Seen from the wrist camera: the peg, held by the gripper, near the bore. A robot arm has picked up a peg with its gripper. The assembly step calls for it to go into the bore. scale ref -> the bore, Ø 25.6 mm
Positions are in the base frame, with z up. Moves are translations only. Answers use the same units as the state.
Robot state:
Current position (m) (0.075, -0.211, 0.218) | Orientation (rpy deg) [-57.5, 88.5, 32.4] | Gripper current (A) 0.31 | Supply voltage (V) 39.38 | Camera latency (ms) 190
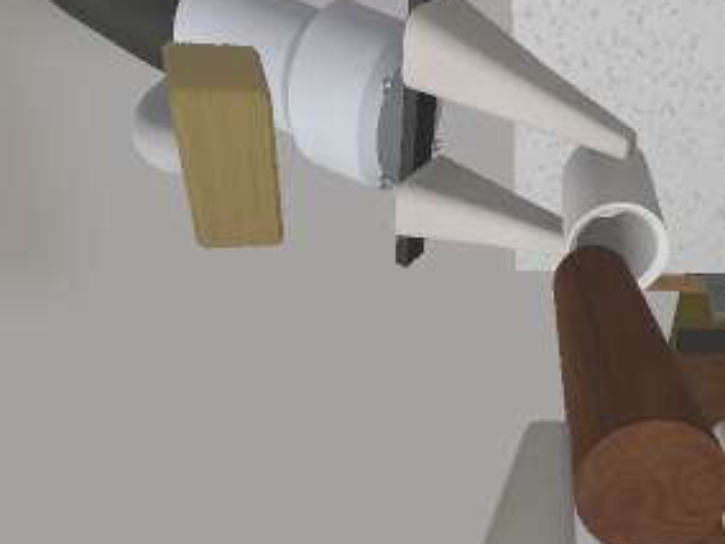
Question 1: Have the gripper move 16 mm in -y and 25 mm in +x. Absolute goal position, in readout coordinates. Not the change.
(0.100, -0.227, 0.218)
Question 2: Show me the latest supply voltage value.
39.38 V
